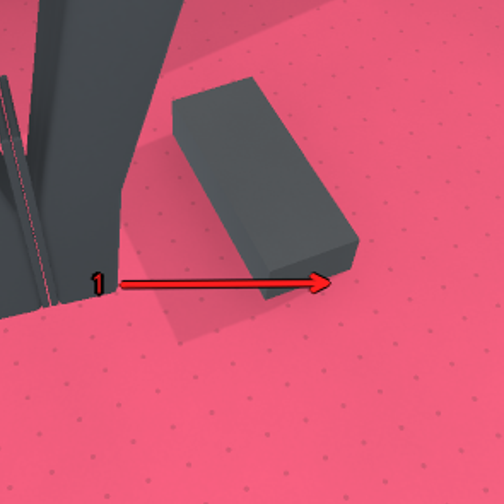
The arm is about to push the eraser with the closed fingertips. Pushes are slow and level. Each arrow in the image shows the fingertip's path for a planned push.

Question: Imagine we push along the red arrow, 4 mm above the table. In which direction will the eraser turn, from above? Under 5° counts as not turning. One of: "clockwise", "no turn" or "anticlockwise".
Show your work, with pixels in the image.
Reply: The push goes from (122, 284) to (326, 282).
In the image, it goes mostly right.
The center of mass is at (258, 181). Projected to the push's height, it's at (257, 185).
The push's line passes below the center of mass.
Pushing right, below the center of mass, turns it counterclockwise.
Answer: anticlockwise
